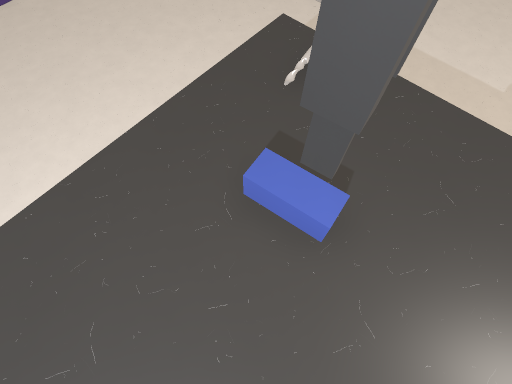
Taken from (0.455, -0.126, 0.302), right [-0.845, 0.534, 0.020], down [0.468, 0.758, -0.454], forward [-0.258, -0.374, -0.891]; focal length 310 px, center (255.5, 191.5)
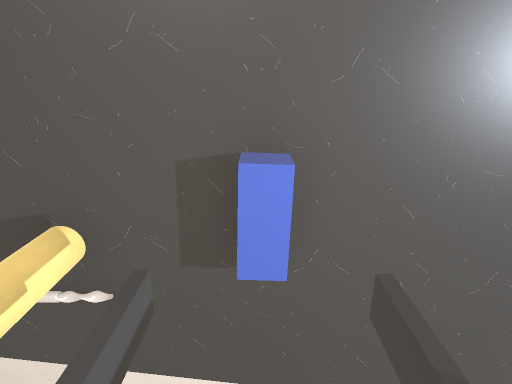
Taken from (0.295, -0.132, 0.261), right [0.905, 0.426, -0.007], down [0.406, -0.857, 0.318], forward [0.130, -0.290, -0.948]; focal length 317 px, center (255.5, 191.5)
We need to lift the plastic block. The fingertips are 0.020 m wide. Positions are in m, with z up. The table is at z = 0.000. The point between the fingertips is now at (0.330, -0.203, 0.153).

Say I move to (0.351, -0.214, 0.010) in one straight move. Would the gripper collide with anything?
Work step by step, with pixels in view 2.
Path of the gripper's tip: (262, 293) to (276, 207)
Height above the table: 0.153 m to 0.010 m
Nothing is in the way.
Answer: No

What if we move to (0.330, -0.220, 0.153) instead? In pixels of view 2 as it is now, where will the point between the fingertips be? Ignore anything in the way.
(243, 325)

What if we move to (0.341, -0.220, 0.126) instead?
(265, 294)
